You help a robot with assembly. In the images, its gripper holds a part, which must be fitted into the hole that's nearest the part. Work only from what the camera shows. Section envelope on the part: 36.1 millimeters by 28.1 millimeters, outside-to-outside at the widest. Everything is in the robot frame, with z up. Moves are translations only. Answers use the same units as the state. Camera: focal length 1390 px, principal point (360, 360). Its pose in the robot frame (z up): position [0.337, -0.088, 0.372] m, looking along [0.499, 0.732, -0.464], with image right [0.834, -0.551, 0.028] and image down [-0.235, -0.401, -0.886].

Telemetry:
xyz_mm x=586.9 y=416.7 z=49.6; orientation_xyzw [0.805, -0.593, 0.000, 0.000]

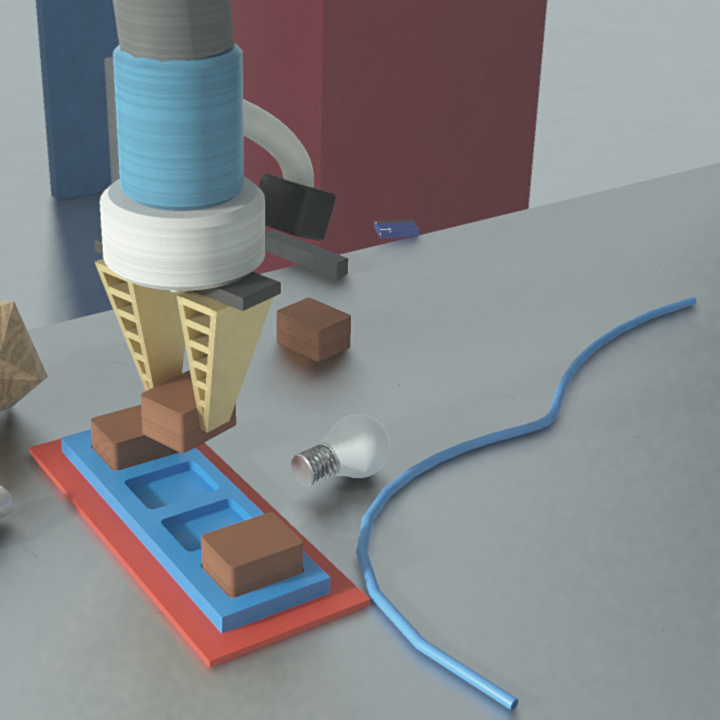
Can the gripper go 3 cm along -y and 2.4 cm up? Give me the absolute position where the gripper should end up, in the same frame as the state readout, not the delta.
x=586.9 y=386.7 z=73.6
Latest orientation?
[0.805, -0.593, 0.000, 0.000]
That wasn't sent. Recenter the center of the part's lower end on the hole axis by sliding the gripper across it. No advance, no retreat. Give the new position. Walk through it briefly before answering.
Now at x=586.9 y=416.7 z=49.6
Move by x=-8.8 y=3.4 z=0.0
x: 586.9 - 8.8 = 578.1
y: 416.7 + 3.4 = 420.1
z: 49.6 + 0.0 = 49.6
So: x=578.1 y=420.1 z=49.6
